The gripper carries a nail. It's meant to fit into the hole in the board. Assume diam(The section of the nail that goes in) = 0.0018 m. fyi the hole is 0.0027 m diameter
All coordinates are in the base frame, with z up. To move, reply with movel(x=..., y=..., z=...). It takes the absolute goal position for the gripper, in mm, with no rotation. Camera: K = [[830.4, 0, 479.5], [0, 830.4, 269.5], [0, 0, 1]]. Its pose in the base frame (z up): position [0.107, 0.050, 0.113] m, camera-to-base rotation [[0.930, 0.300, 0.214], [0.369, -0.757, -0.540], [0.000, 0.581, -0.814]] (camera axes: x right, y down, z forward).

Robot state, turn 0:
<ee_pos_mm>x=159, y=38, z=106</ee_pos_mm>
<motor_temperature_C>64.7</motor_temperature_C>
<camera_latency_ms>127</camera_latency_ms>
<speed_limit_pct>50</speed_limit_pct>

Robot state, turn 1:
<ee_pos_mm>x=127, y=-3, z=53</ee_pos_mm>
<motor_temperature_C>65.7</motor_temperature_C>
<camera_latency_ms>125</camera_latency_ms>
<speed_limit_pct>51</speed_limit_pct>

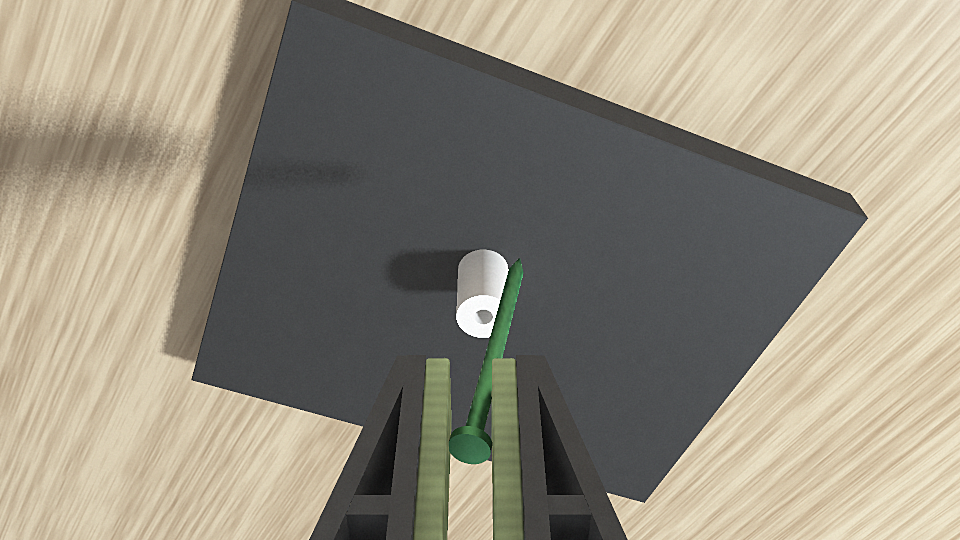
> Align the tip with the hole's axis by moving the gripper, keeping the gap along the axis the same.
movel(x=129, y=-21, z=53)
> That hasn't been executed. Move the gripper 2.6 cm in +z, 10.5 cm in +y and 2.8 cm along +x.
movel(x=155, y=102, z=79)
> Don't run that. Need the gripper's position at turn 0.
x=159, y=38, z=106
